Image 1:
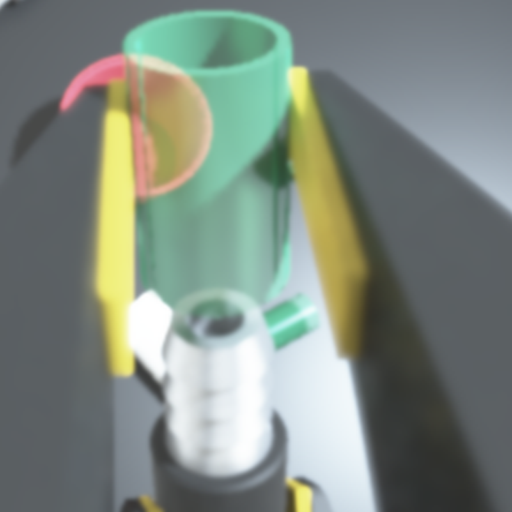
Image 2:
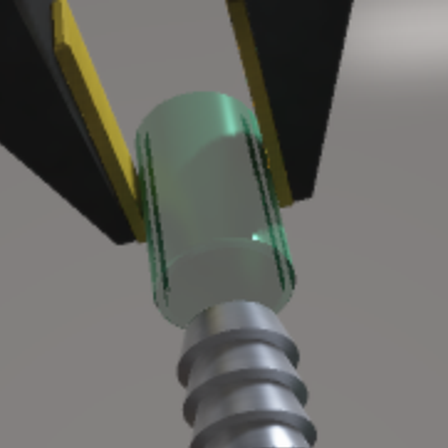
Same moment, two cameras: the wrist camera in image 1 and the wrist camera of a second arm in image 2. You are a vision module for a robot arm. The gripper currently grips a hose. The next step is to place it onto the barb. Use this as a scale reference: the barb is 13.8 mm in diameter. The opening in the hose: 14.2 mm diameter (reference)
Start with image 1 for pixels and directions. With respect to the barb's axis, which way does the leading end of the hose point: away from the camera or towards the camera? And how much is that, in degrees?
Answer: Towards, 4°

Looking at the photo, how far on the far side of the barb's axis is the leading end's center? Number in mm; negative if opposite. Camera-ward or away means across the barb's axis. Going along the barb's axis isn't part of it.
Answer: +1
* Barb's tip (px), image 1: x=215, y=318
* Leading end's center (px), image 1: x=214, y=273
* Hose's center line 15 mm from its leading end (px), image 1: x=211, y=157
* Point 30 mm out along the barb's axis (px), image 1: x=208, y=93
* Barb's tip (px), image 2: x=231, y=330
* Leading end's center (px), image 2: x=224, y=290
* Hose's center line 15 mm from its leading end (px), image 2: x=209, y=205
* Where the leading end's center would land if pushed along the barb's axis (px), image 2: x=233, y=333
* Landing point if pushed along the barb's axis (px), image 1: x=216, y=315

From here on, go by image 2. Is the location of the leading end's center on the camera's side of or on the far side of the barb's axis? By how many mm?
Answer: Far side, 1 mm
